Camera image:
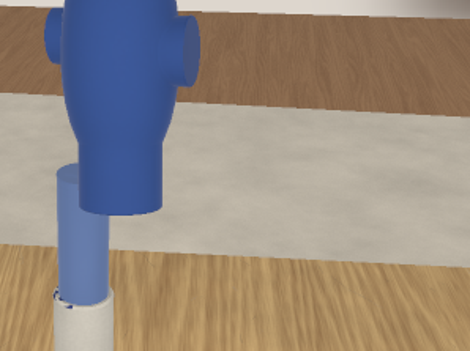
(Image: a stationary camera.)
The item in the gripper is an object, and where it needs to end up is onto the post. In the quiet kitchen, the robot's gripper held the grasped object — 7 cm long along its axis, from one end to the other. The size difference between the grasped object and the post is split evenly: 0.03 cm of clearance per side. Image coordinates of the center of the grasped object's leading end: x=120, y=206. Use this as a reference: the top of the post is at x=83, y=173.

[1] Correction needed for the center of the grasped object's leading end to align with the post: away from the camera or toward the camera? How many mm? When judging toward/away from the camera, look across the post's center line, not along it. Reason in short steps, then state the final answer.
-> Leading end at x=120, y=206, post at x=83, y=173
Gap along the axis ≈ 5.5 mm
Pushed straight on, it lands at x=119, y=230
Its miss has a component of 56.5 px toward the camera
Scale that way ≈ 1.95 px/mm
Offset = 56.5 / 1.95 = 29.0 mm
Final answer: 29.0 mm away
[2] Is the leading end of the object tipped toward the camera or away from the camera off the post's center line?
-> Toward
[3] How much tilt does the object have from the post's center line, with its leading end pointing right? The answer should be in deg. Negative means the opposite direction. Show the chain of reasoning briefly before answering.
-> Leading end at x=120, y=206
30 mm back along its center line: x=119, y=61
If it were straight, that would be at x=122, y=68
The difference has a component of 1.9 px left
At about 5.11 px/mm, that's 1.9 / 5.11 = 0.4 mm
Its top leans asin(0.4 / 30) = 1° that way, so its leading end points right
Final answer: +1
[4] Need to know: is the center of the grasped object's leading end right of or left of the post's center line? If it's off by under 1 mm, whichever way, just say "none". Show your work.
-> Leading end at x=120, y=206, post at x=83, y=173
Gap along the axis ≈ 5.5 mm
Pushed straight on, it lands at x=119, y=230
Its miss has a component of 36.9 px right
Scale that way ≈ 4.44 px/mm
Offset = 36.9 / 4.44 = 8.3 mm
Final answer: Right
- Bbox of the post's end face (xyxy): [56, 162, 109, 184]
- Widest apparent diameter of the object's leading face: 83 px
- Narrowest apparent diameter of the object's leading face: 18 px
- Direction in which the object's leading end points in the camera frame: [0.02, 0.98, 0.20]
